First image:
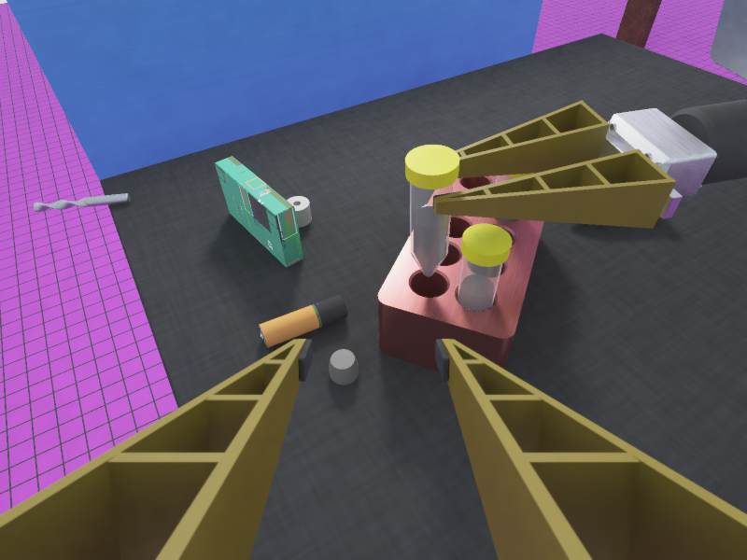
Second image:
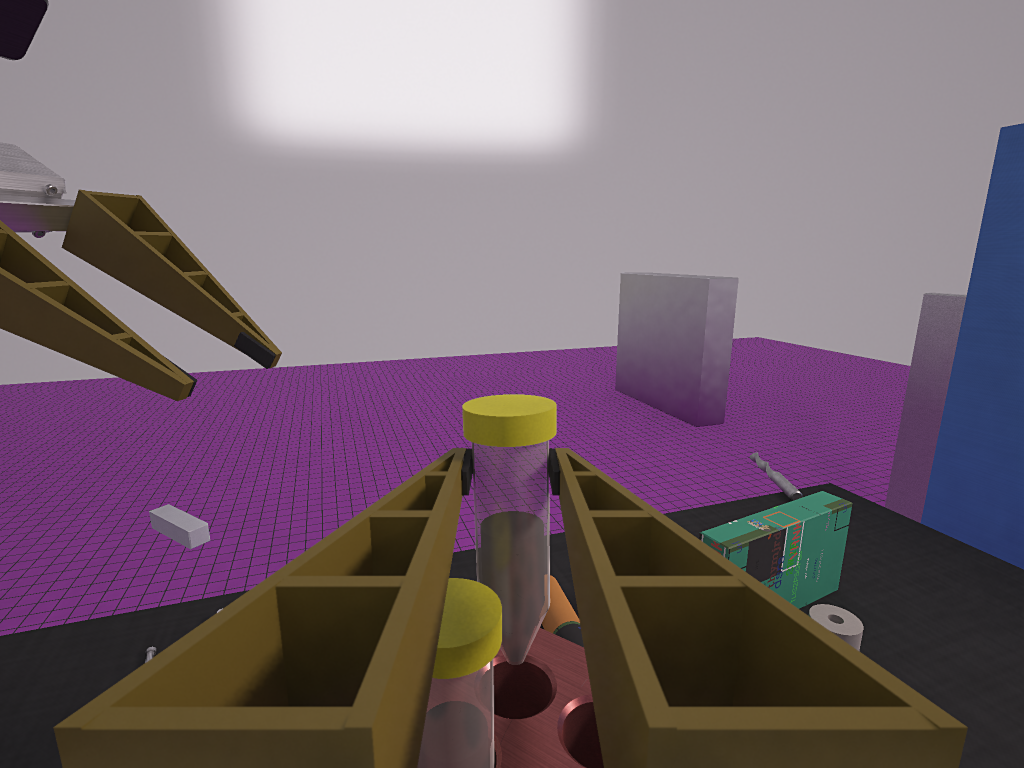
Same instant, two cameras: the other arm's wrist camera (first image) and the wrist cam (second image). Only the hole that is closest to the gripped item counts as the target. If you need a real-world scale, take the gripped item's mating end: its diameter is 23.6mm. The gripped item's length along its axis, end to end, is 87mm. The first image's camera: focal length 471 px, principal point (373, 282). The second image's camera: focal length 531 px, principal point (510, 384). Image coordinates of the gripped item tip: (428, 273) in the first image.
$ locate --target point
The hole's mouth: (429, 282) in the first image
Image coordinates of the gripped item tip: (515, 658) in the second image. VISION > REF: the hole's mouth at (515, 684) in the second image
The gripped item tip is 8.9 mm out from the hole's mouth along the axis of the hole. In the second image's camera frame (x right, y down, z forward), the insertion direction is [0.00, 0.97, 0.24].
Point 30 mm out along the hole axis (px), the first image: (432, 249)
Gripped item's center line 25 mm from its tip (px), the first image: (429, 245)
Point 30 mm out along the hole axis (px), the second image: (515, 606)
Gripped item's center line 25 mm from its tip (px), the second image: (513, 591)
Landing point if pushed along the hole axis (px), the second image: (515, 681)
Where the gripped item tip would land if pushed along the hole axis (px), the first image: (427, 282)
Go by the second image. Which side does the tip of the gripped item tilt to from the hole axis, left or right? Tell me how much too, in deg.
1° right
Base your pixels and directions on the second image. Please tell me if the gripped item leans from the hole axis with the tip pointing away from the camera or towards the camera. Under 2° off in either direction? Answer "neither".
Towards
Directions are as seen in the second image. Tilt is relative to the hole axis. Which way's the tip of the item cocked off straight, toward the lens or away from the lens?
Toward
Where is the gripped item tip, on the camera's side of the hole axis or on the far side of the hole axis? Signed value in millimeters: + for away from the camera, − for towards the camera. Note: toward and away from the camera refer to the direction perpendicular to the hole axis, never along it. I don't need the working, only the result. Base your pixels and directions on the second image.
1.2
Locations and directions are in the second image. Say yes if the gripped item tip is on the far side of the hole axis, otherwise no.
Yes
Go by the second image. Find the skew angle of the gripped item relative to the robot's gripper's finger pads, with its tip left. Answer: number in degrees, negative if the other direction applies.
-1
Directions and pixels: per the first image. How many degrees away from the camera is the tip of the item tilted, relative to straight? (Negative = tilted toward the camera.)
2°
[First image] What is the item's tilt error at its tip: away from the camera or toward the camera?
The tip is off by 2° away from the camera.
